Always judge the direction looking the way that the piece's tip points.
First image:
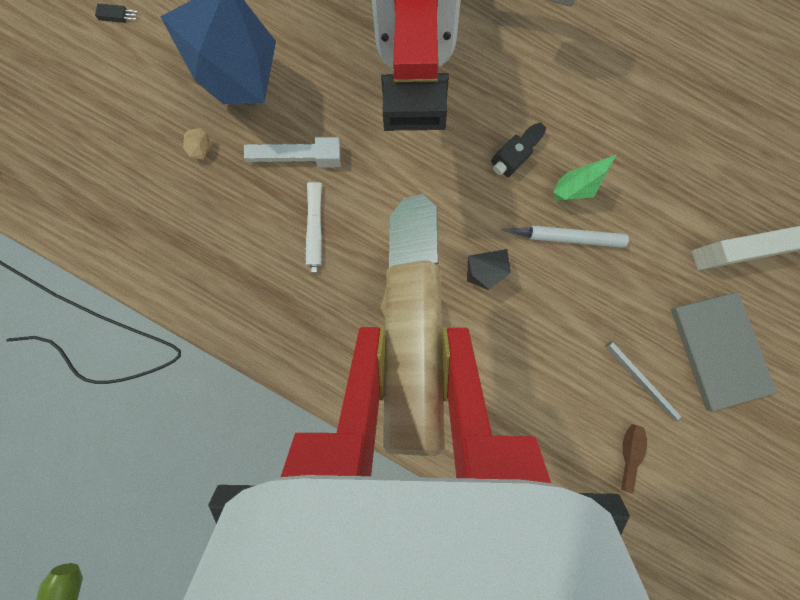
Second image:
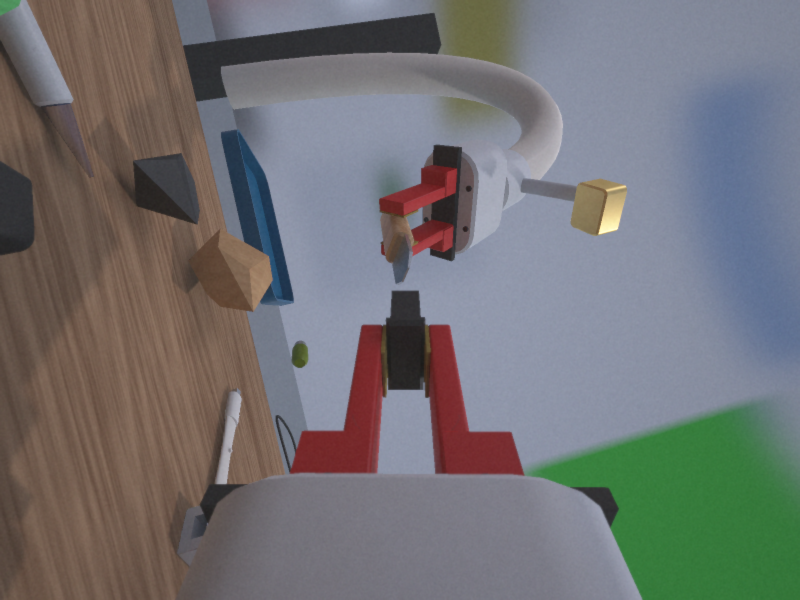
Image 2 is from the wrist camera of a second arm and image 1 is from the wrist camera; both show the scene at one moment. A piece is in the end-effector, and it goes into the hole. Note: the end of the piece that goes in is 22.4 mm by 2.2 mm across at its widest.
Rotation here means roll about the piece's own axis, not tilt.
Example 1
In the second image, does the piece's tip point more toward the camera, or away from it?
toward

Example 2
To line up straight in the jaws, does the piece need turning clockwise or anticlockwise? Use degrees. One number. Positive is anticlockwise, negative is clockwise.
-22

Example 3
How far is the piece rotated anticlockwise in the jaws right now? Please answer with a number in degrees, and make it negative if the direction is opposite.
22
